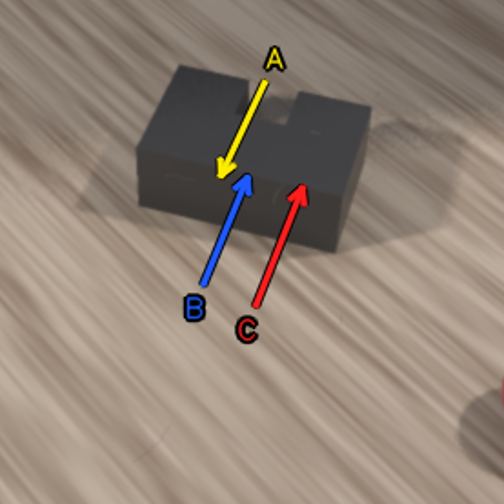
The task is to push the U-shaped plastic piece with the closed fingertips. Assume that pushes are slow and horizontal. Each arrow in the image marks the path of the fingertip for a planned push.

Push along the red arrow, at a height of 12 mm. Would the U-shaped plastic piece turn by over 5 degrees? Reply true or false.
true

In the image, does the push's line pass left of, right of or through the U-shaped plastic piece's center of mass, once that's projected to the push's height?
Right of it

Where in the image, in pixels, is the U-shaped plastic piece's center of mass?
[253, 159]

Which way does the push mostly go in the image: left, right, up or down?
up

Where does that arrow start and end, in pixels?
From [255, 305] to [302, 187]
